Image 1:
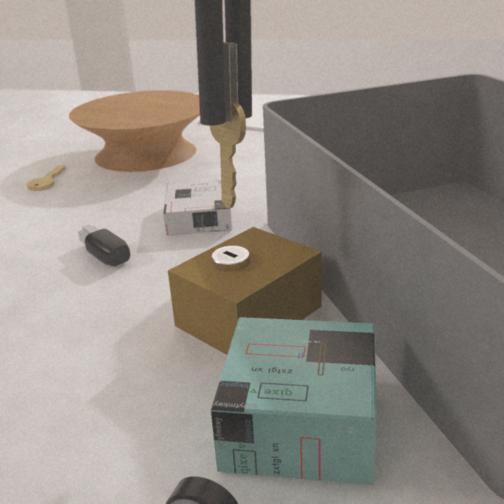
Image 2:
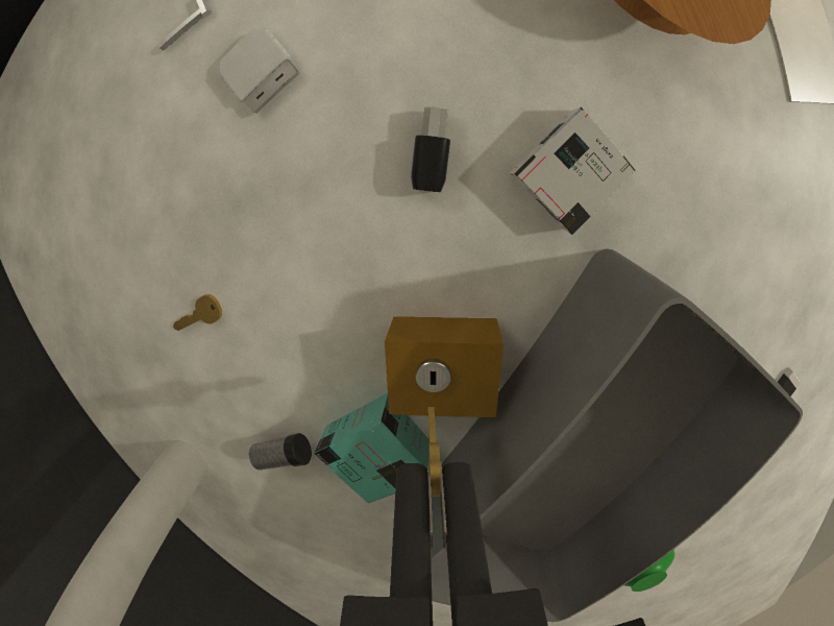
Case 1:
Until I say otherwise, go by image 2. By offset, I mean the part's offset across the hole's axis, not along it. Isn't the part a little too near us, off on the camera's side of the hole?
No
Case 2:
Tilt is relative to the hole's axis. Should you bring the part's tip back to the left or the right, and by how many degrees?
The right, 5°
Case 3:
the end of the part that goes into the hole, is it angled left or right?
left
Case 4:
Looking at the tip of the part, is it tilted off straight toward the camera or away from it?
Away
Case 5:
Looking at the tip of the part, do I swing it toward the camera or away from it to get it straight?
Toward
